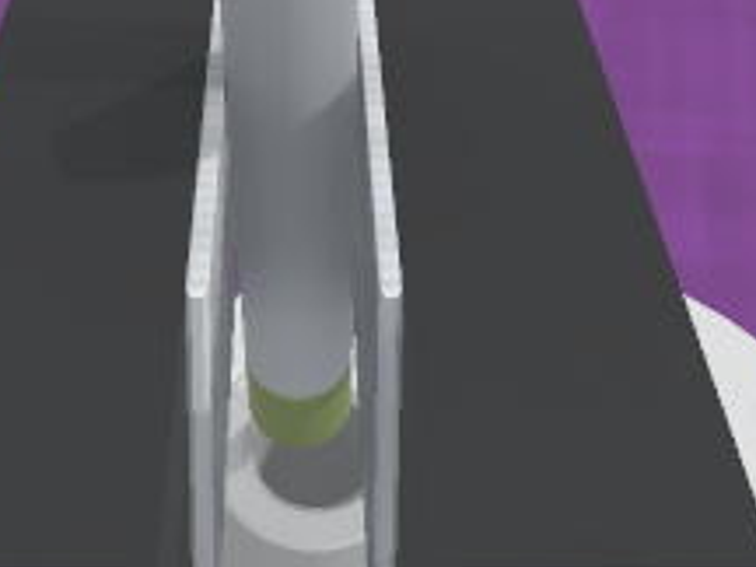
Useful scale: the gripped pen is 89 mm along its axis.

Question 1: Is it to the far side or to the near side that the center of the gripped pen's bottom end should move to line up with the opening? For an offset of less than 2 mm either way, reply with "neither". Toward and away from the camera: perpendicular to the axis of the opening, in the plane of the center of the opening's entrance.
neither
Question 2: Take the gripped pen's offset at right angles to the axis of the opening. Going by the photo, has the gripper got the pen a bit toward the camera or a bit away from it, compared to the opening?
A bit away from the camera, 0.8 mm.
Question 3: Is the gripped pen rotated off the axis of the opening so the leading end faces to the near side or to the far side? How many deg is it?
Near side, 1 degree
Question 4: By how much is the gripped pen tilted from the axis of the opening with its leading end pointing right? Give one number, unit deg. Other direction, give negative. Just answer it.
1
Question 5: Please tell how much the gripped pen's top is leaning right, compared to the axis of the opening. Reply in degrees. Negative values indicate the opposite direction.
-1
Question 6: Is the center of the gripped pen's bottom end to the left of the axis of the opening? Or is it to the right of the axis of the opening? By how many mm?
Left, 1.2 mm
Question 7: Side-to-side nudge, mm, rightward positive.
1.2 mm
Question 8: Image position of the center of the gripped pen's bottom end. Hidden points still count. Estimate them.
x=300, y=405
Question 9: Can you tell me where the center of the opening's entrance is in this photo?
x=314, y=444
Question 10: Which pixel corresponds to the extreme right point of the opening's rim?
x=377, y=445
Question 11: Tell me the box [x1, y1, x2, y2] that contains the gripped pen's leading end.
[262, 371, 338, 440]
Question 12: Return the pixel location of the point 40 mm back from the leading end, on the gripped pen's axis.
x=291, y=97
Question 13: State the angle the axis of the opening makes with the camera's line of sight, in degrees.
25 degrees
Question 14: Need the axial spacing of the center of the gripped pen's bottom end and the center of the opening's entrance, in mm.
5.1 mm
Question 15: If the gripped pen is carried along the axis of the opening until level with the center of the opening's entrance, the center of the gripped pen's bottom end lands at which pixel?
x=300, y=434
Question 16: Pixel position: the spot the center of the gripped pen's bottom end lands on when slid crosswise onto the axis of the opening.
x=315, y=414
